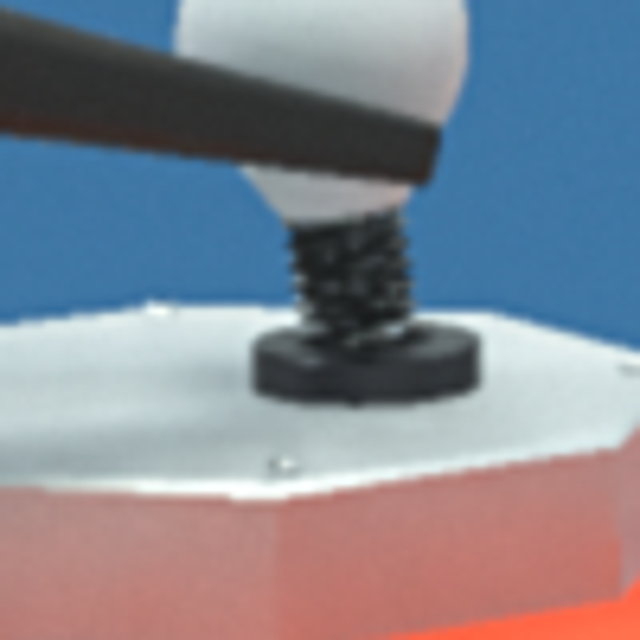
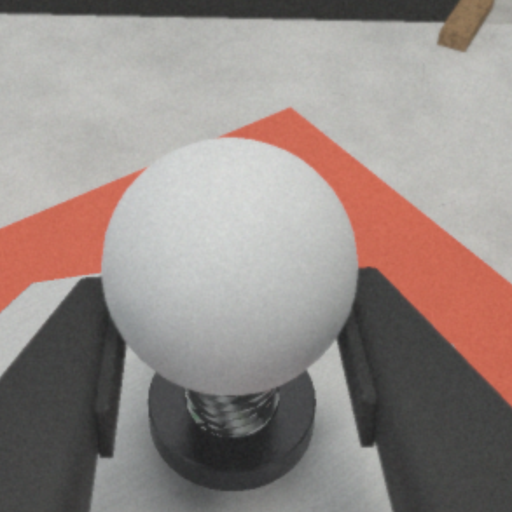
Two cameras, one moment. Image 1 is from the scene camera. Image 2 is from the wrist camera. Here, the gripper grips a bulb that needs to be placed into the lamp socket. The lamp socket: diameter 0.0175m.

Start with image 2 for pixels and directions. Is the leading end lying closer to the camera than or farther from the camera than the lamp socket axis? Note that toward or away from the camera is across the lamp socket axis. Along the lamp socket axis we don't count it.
Closer
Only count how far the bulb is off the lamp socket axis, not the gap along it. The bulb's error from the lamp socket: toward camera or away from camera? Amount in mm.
Toward camera, 1 mm.
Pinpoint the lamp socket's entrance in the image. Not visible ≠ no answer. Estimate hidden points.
(232, 395)
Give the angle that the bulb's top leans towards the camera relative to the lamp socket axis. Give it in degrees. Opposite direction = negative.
5.5
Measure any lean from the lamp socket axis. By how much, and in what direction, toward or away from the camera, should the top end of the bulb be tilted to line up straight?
5.5° away from the camera
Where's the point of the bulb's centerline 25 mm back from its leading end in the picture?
(230, 318)
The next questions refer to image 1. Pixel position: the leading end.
(358, 332)
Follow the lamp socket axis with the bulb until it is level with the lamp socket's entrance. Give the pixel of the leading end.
(358, 339)
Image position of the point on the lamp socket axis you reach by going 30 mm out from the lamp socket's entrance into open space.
(362, 112)
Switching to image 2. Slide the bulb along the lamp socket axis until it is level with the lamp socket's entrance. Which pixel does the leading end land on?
(232, 400)
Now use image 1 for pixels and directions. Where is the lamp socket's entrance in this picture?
(366, 338)
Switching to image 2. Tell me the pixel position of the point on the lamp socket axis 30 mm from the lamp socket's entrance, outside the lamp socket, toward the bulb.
(234, 283)
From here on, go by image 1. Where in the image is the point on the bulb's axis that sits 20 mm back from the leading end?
(339, 182)
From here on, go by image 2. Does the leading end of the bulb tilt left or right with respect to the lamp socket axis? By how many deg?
1.3° right
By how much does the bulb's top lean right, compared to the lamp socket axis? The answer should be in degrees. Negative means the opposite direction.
-1.3
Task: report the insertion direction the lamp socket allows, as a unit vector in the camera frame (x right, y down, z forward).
[-0.02, 0.77, 0.63]
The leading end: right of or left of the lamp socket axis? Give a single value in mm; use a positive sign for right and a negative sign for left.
0
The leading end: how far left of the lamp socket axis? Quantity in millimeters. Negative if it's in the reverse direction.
0
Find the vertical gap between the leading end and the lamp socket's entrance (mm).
1
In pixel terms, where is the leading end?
(232, 397)
